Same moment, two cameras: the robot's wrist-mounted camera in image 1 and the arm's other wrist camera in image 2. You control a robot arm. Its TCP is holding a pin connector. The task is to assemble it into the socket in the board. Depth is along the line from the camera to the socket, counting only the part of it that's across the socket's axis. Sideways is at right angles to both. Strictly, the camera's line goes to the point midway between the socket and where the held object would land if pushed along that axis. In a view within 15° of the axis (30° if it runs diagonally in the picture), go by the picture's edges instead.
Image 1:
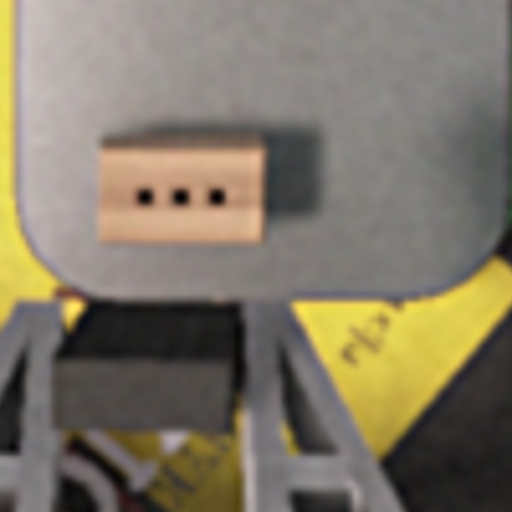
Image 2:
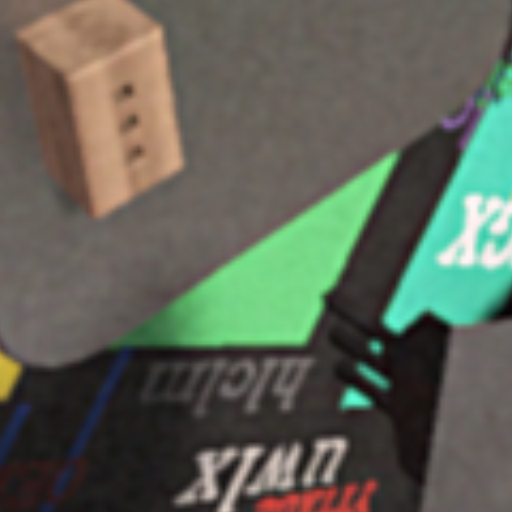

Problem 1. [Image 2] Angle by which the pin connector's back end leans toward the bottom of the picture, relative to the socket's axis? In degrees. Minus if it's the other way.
-5

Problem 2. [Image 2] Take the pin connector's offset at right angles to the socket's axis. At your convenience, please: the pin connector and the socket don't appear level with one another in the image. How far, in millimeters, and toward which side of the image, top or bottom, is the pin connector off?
Toward the bottom, 1.5 mm

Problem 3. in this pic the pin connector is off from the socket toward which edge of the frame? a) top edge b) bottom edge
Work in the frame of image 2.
b

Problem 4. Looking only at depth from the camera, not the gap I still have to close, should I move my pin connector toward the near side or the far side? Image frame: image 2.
Toward the far side.
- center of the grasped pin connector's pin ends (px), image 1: [173, 306]
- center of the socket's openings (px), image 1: [182, 197]
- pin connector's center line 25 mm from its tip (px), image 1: [143, 390]
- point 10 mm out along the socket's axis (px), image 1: [184, 218]
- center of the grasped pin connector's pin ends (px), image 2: [333, 332]
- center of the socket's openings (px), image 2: [130, 126]
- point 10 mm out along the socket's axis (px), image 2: [194, 182]
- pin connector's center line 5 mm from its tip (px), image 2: [379, 365]
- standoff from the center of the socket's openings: 31.5 mm
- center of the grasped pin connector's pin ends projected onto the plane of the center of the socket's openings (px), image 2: [105, 129]
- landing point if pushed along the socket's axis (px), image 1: [169, 220]

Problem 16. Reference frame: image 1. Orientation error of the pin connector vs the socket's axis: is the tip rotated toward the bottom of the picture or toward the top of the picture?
down

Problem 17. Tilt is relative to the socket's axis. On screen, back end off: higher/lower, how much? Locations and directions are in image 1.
Higher, 3°
